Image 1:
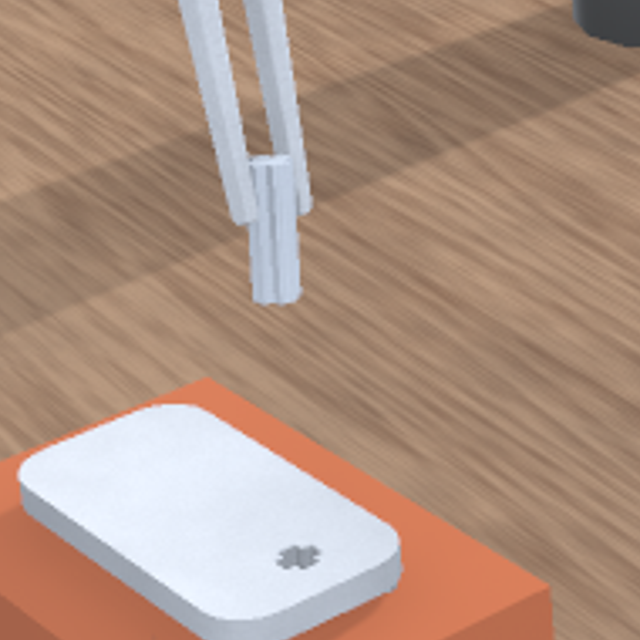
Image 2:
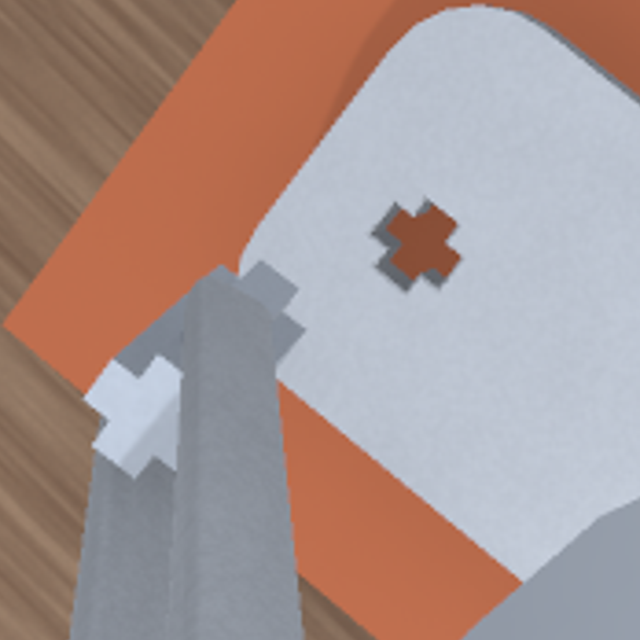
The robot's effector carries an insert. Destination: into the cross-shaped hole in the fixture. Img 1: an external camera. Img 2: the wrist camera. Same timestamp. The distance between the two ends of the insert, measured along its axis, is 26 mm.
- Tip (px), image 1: (277, 297)
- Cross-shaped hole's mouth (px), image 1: (298, 556)
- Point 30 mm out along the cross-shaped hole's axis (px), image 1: (283, 417)
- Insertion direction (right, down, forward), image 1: [0.04, 0.92, 0.38]
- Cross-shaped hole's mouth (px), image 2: (415, 245)
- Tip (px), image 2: (250, 314)
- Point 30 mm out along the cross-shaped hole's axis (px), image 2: (339, 273)
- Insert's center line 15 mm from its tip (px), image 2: (194, 369)
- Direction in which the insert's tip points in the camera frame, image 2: [0.24, -0.29, 0.93]
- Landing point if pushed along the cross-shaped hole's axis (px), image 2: (408, 254)
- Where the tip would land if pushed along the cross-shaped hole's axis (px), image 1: (303, 554)

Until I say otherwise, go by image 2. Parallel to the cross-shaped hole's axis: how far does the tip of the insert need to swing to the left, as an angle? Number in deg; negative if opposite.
-1

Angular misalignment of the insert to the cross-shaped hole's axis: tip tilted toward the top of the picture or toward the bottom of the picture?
Up

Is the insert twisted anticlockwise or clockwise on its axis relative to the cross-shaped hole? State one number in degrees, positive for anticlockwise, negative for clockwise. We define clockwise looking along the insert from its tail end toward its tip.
0

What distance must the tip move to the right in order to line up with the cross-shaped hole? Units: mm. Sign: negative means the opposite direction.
+0.8

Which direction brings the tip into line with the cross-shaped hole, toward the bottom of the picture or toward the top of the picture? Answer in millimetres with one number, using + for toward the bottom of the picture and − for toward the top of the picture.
-0.9

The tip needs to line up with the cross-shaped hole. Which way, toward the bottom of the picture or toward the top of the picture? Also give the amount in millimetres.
0.9 mm up

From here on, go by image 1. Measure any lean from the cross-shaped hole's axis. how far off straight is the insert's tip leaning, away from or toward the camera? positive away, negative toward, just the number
-8°

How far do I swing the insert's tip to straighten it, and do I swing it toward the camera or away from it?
8°, away from the camera
